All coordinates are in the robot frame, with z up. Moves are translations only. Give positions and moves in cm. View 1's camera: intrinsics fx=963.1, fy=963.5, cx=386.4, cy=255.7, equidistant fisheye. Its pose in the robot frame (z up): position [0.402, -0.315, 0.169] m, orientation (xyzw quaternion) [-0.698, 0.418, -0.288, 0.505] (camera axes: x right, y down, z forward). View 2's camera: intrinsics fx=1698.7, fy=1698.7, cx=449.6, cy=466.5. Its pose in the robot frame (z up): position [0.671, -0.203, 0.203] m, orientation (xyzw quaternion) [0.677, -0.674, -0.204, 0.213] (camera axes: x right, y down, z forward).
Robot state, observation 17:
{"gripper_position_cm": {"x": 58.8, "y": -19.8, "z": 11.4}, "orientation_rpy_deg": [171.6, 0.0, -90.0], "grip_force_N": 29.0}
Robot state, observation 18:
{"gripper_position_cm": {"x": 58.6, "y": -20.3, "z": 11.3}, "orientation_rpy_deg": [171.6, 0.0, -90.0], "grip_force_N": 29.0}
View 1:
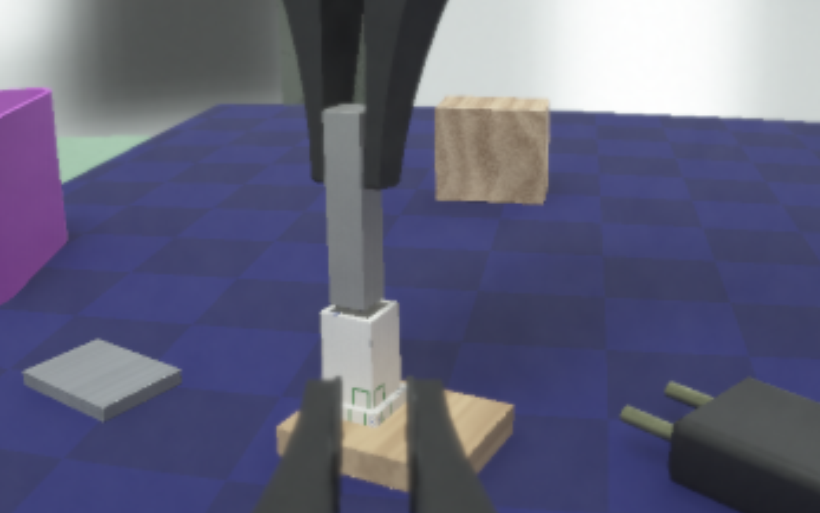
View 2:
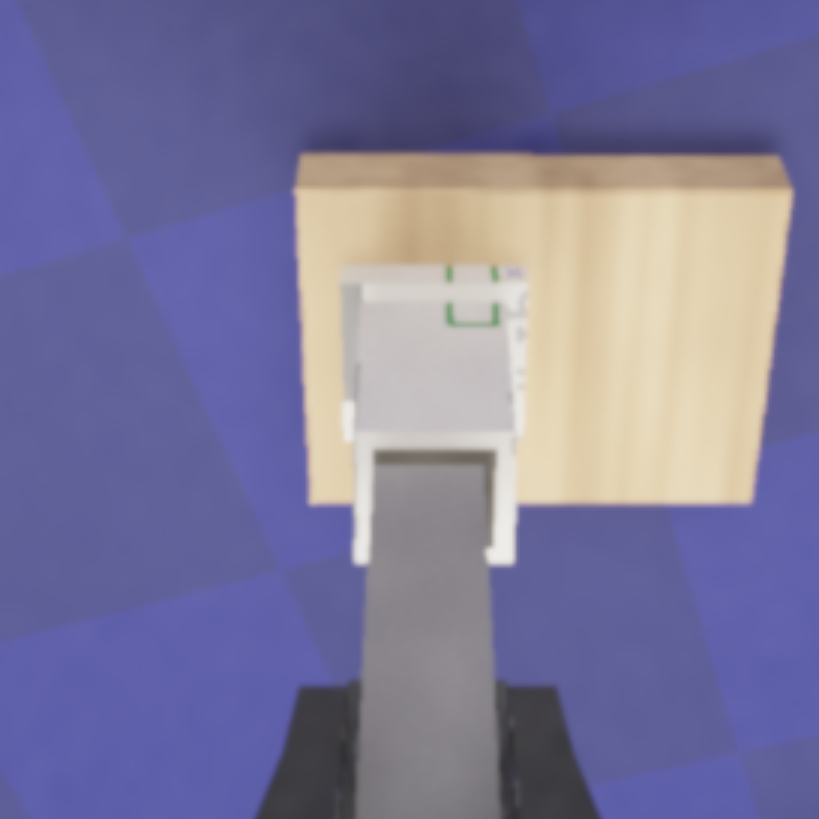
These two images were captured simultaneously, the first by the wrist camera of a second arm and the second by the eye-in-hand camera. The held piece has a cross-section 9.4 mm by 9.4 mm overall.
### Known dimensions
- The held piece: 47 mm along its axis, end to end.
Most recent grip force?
29.0 N
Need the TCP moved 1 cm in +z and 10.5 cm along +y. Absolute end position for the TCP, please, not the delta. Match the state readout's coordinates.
{"x": 58.6, "y": -9.8, "z": 12.3}
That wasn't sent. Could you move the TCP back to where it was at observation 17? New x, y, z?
{"x": 58.8, "y": -19.8, "z": 11.4}
